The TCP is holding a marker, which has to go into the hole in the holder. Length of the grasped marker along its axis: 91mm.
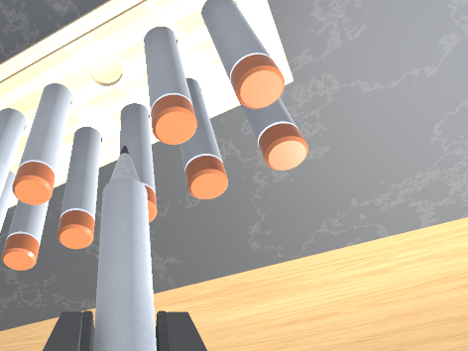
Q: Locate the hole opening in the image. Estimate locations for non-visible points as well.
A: (106, 71)

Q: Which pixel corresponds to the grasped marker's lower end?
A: (124, 147)

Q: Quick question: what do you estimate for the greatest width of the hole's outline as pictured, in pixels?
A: 33

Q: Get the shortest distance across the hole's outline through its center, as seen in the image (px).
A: 30

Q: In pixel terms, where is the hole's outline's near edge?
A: (106, 55)

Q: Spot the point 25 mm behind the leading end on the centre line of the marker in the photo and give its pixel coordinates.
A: (124, 198)

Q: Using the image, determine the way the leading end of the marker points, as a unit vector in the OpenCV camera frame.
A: [0.00, -0.63, 0.78]

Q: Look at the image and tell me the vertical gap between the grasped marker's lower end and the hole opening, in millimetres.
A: 50.3

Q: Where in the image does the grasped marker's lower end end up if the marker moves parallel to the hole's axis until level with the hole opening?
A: (124, 79)

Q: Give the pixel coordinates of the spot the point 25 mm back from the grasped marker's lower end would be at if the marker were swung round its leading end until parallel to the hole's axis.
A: (124, 197)

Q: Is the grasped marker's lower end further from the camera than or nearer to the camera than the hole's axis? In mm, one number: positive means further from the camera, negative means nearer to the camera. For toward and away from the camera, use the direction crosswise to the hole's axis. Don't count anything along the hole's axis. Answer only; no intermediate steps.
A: 3.3

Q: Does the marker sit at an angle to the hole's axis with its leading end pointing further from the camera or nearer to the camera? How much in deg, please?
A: 0.6° nearer

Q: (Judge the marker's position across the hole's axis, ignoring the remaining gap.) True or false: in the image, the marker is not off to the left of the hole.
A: True
